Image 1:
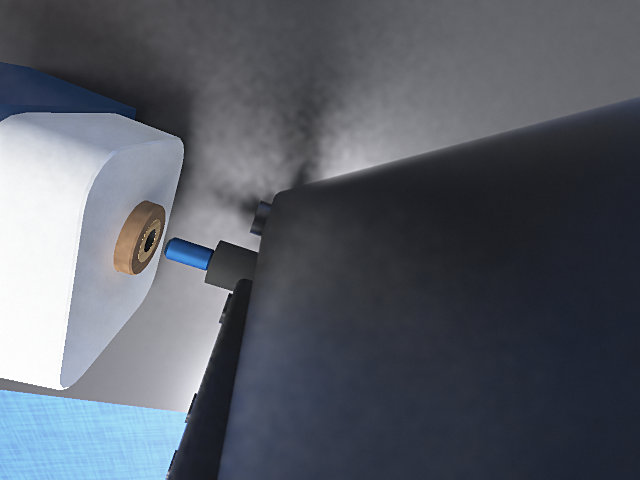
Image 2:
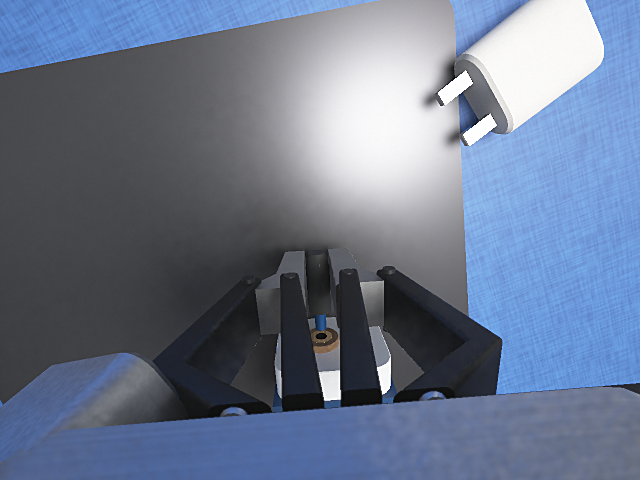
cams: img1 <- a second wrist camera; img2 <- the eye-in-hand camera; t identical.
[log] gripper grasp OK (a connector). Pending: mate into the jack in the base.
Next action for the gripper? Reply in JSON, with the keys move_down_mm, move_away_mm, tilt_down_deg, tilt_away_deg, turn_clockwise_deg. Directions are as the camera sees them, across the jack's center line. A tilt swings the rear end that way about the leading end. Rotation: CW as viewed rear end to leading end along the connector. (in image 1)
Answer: {"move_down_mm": -0.1, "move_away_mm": -0.1, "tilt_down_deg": 0, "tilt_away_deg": 0, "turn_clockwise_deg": 0}
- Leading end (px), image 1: (167, 246)
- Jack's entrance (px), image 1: (150, 240)
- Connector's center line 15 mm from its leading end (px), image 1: (228, 266)
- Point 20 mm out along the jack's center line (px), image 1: (232, 266)
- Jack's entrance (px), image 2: (321, 336)
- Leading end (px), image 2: (321, 328)
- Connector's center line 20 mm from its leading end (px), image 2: (319, 292)
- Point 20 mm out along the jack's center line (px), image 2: (319, 300)
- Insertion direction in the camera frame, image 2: [0.05, 0.96, 0.28]
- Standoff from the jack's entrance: 4.1 mm
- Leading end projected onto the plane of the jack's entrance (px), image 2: (321, 336)
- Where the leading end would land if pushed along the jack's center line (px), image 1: (149, 241)
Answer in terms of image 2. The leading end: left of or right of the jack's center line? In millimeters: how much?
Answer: 0.1 mm right
